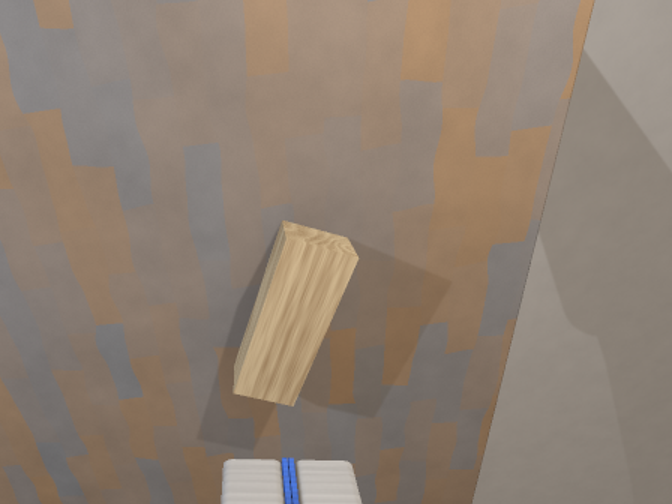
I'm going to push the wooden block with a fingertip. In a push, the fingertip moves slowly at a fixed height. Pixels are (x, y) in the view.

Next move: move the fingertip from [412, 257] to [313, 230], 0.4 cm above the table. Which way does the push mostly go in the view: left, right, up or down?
left

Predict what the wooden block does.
It slides, and turns counterclockwise by about 25° (seen from above).
